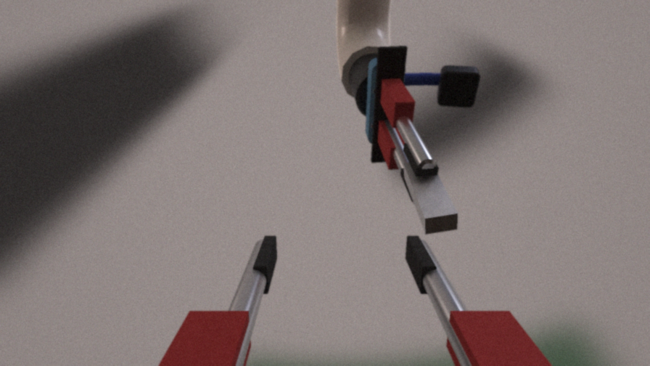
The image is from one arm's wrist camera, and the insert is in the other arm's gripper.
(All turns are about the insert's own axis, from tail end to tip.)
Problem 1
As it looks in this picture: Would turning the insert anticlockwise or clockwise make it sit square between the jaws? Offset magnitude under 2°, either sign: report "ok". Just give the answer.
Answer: Clockwise
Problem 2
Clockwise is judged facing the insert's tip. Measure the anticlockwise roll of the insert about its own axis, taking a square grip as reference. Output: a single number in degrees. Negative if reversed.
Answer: 10
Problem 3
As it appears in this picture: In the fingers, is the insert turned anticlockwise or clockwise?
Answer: Anticlockwise
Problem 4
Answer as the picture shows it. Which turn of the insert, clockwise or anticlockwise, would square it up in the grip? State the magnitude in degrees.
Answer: Clockwise, 10°
